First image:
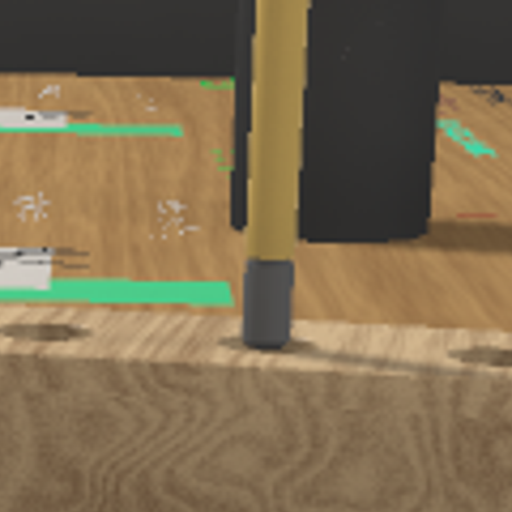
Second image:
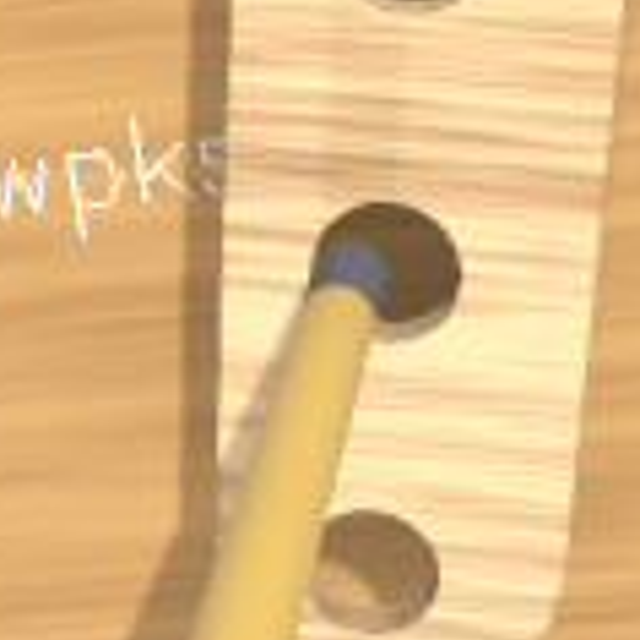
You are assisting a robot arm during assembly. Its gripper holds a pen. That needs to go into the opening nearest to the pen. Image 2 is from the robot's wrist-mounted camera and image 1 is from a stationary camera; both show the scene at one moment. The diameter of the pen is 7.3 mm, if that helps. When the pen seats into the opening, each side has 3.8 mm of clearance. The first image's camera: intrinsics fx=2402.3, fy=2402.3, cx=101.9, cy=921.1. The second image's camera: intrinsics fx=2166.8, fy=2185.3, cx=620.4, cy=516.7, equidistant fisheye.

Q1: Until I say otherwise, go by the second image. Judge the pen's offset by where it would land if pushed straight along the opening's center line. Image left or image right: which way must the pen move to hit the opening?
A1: Image right
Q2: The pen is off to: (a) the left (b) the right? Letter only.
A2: a
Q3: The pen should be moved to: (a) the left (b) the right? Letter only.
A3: b
